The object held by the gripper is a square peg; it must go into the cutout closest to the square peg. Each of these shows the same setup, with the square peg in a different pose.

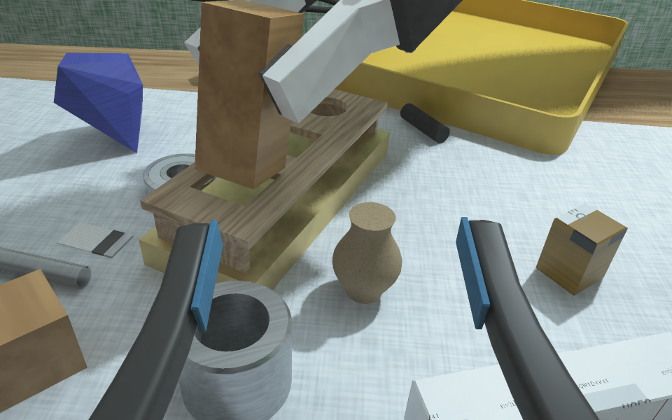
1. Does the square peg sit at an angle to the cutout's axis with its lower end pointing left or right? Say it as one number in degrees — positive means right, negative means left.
-8

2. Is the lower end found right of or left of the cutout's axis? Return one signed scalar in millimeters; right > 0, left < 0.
2.4

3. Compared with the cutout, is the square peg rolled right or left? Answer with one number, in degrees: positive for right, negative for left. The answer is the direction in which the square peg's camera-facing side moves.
3

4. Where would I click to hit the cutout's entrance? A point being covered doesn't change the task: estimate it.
(236,180)

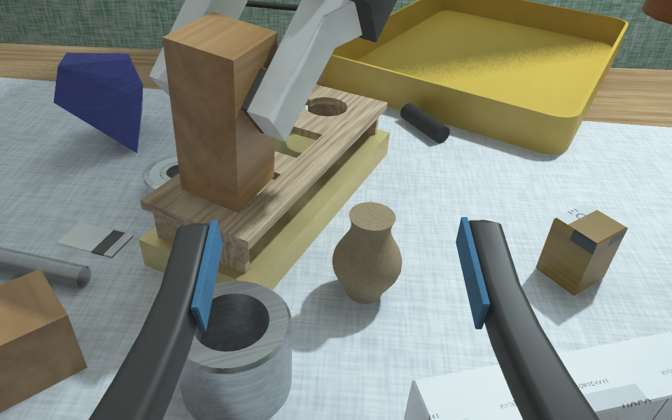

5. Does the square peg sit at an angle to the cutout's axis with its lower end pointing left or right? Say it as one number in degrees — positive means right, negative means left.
-2

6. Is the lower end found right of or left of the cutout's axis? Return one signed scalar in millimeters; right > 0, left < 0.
-3.1

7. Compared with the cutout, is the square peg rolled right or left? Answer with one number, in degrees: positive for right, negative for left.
1

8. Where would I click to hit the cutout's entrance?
(236,180)

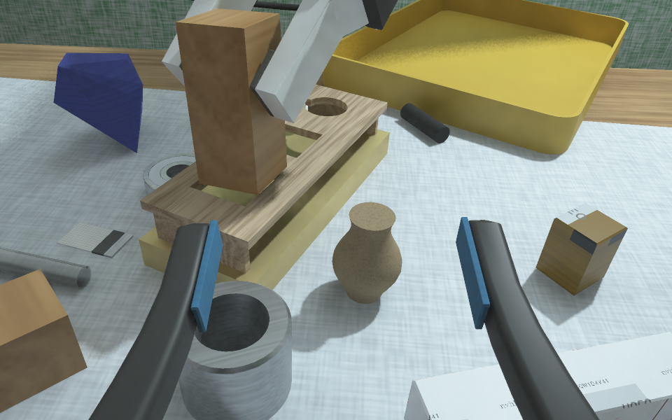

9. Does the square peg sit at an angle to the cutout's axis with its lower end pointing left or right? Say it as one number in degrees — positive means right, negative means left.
2

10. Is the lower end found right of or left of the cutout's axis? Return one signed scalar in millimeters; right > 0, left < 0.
3.4

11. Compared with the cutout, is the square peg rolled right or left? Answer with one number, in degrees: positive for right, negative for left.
5

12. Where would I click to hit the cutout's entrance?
(236,180)
